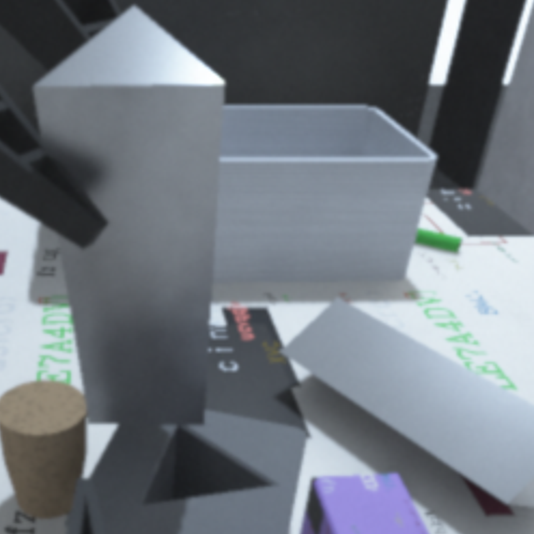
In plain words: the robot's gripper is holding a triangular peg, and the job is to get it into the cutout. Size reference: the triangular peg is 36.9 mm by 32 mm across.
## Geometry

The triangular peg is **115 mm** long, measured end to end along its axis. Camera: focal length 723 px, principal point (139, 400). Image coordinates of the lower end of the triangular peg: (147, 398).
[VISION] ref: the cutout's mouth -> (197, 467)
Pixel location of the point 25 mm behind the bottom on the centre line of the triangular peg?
(144, 348)

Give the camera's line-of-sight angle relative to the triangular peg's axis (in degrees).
36.9°

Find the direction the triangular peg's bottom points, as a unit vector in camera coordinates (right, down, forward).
[0.04, 0.60, 0.80]

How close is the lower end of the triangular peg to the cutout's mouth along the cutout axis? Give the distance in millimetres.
11.1 mm

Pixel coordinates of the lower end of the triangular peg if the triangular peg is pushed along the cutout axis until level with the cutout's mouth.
(146, 424)

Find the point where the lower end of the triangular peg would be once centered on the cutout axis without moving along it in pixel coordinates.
(199, 439)

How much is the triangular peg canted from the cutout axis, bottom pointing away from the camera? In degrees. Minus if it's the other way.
+17.9

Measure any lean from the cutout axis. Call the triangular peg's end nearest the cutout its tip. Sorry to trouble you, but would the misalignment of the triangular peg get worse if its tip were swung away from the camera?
Yes

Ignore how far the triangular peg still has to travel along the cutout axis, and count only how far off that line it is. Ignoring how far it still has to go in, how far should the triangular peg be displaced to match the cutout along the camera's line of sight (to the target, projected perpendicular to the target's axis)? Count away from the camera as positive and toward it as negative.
-20.4 mm

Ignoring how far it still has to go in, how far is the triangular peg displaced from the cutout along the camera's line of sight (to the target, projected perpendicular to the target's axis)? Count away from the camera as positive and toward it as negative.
+20.4 mm

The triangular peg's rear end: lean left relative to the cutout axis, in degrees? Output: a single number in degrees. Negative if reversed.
+1.8

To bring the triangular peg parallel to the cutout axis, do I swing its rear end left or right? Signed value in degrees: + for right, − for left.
+1.8

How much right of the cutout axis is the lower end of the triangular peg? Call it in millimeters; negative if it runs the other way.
-17.3

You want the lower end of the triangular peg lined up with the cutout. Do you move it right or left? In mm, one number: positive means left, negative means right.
-17.3

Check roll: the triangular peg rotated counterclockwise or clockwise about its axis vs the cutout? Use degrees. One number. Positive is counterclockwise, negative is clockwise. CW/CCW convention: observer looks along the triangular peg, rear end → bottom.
-14.9
